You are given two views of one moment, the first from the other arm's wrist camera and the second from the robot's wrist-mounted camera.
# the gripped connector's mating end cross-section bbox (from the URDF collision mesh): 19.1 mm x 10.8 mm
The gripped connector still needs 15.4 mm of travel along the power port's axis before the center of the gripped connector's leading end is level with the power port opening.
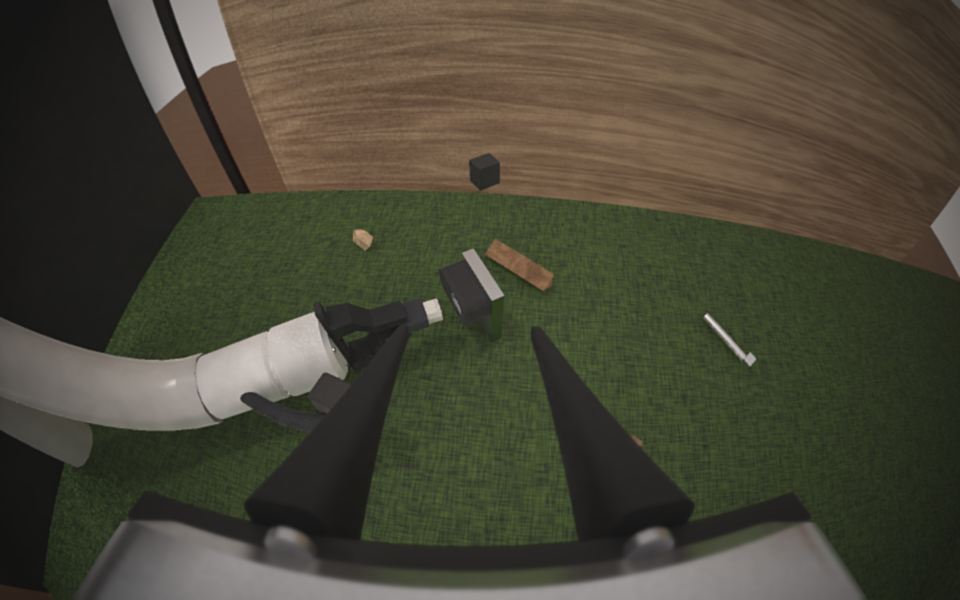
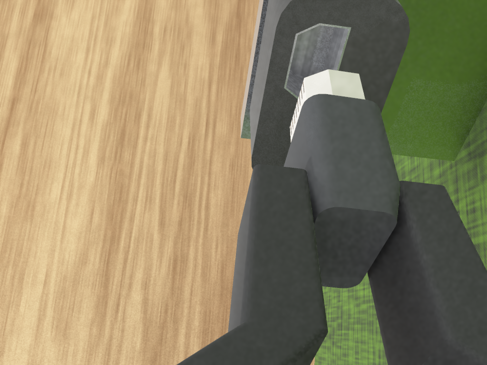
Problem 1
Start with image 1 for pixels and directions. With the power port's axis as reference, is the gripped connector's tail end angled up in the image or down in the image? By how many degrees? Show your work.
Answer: Tip at (439, 307)
30 mm back along its center line: (407, 317)
If it were straight, that would be at (408, 320)
The difference has a component of 3.4 px up in the image
At about 1.14 px/mm, that's 3.4 / 1.14 = 3.0 mm
Its tail end leans asin(3.0 / 30) = 6° that way, so its tip points down in the image
Final answer: 6° up

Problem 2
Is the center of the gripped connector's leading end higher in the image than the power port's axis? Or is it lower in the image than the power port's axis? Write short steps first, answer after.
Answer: Tip at (439, 307), power port at (456, 302)
Gap along the axis ≈ 15.4 mm
Pushed straight in, it lands at (455, 301)
Its miss has a component of 1.8 px up in the image
Scale that way ≈ 1.12 px/mm
Offset = 1.8 / 1.12 = 1.6 mm
Final answer: higher

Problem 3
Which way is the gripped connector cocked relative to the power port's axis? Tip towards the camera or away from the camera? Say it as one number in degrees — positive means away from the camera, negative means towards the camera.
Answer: -3

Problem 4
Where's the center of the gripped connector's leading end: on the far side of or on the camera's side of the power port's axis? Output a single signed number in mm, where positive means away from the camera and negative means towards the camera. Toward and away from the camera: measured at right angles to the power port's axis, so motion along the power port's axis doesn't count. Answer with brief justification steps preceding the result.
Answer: Image 1: tip at (439, 307), power port at (456, 302)
Image 2: tip at (320, 106), power port at (314, 65)
Let g be the gap along the axis, d the offset away from image 1's camera, and s the offset downward in image 1
s ≈ -1.6 mm
In image 1 it looks 15.3 mm out along the axis: 0.98 g + 0.18 d = 15.3
In image 2 it looks 8.9 mm out along the axis: 0.48 g + 0.76 d - 0.45 s = 8.9
Solving: g = 15.4 mm, d = 1.0 mm
Final answer: 1.0
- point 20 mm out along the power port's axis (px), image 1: (435, 311)
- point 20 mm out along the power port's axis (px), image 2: (326, 110)
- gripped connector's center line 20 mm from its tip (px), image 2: (329, 171)
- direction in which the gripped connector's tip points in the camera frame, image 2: [0.02, -0.73, 0.69]
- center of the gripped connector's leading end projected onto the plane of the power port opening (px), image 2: (312, 72)
